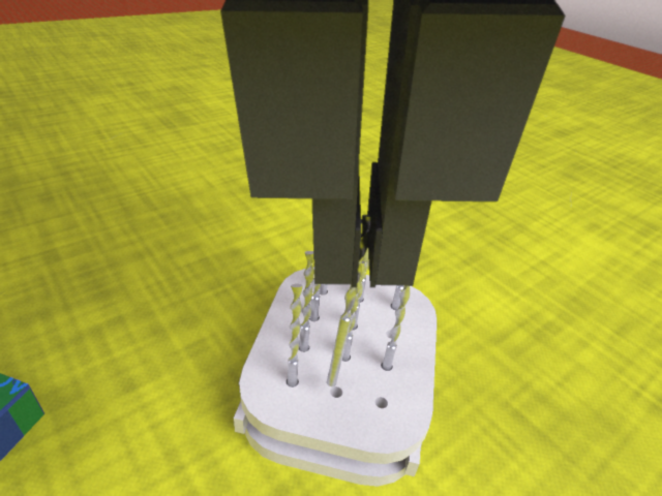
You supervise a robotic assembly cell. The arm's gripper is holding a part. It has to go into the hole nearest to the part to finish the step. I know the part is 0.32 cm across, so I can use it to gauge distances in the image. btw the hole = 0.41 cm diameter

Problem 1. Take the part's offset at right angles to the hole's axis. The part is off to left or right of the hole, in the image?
Left

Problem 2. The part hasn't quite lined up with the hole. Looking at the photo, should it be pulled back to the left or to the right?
It should be pulled back to the right.

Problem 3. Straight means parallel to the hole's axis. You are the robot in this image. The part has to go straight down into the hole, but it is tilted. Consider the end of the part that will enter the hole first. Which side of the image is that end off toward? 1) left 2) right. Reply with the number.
1

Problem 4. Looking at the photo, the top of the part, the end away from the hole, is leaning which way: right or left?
right

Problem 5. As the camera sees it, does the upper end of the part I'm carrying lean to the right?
Yes

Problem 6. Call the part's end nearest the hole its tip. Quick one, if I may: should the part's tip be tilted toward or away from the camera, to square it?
Away

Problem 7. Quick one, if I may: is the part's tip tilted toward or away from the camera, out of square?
Toward

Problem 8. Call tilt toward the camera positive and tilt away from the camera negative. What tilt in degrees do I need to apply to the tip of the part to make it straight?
-11°

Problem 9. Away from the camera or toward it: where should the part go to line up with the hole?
Away from it

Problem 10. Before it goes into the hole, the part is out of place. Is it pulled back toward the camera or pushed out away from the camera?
Pulled back
